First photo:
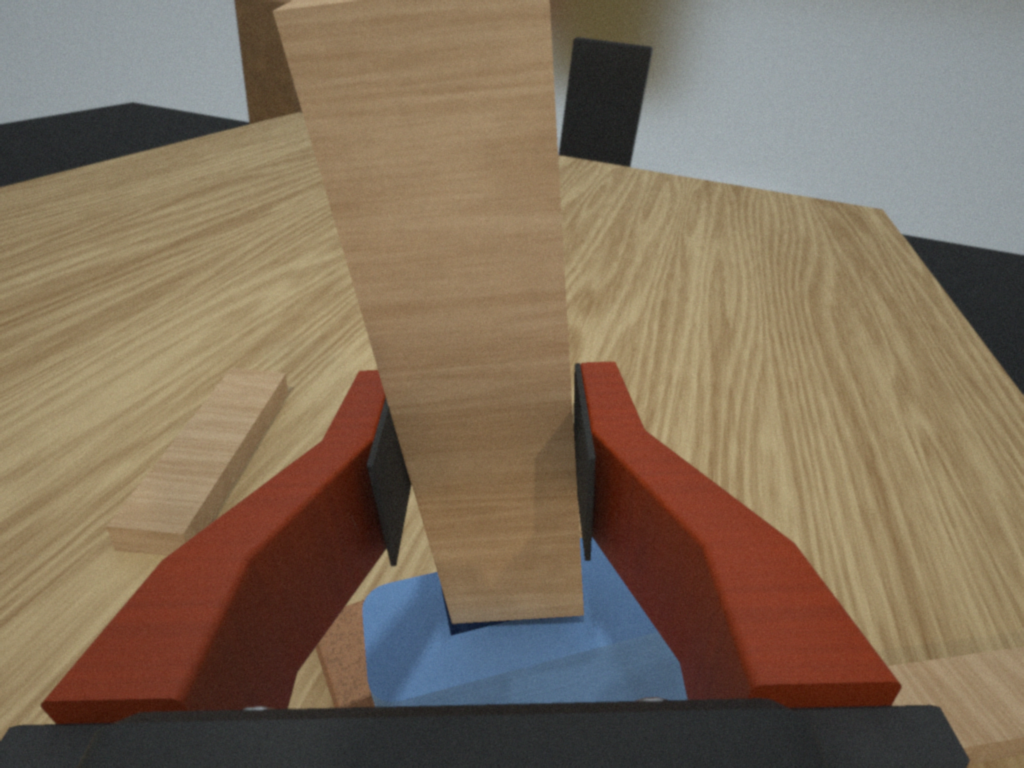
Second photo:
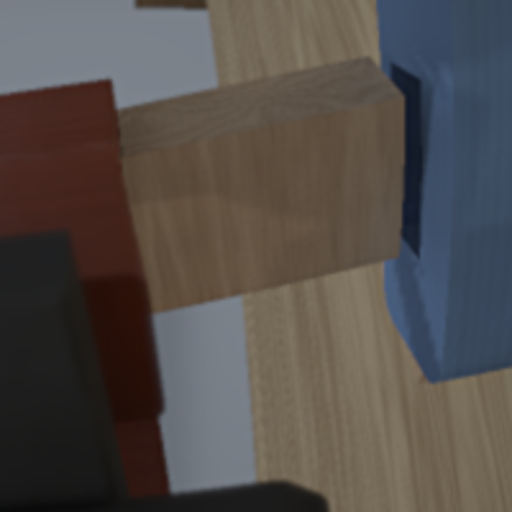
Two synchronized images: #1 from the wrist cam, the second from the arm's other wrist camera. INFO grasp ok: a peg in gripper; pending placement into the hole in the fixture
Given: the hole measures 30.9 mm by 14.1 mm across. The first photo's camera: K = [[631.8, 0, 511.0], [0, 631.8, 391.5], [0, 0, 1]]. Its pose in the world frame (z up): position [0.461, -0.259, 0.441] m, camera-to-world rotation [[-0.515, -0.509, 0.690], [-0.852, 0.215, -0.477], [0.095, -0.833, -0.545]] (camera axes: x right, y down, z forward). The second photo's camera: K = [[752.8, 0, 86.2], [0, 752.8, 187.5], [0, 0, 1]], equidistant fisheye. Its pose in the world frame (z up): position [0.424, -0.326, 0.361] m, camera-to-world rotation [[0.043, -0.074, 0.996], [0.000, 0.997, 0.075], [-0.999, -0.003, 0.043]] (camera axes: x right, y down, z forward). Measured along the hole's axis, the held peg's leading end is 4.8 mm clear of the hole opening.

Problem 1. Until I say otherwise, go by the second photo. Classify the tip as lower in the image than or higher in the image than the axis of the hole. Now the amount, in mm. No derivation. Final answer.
0.5 mm higher
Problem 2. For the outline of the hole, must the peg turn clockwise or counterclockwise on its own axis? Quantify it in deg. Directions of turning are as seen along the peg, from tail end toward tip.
15 degrees counterclockwise
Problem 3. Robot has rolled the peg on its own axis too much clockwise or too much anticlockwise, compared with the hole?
clockwise
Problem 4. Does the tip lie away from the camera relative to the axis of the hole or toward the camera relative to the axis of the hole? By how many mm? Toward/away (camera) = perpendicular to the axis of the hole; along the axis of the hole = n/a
4.0 mm toward
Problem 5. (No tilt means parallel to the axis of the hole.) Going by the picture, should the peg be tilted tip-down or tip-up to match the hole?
tip-down
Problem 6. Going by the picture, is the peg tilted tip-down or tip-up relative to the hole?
tip-up
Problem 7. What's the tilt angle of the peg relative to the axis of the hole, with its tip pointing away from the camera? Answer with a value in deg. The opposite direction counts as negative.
1
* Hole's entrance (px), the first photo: (507, 596)
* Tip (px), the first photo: (517, 593)
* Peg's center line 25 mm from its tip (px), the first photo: (506, 526)
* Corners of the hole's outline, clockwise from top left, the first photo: (441, 588), (557, 560), (575, 604), (450, 635)
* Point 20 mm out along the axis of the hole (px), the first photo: (502, 541)
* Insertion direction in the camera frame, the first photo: [0.04, 0.82, 0.58]
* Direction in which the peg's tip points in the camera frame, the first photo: [0.10, 0.78, 0.62]
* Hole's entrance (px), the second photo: (406, 159)
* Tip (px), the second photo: (386, 159)
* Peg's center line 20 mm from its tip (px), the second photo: (269, 185)
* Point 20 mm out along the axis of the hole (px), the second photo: (293, 175)
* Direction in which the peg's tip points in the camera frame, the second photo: [0.97, -0.21, -0.08]
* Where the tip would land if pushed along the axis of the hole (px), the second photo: (414, 155)
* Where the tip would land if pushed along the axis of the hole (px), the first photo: (518, 605)
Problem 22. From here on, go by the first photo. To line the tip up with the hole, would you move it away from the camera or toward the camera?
Away
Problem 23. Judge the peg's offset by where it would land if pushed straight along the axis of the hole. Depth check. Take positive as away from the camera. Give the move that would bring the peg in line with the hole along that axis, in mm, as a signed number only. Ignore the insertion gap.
+3.1
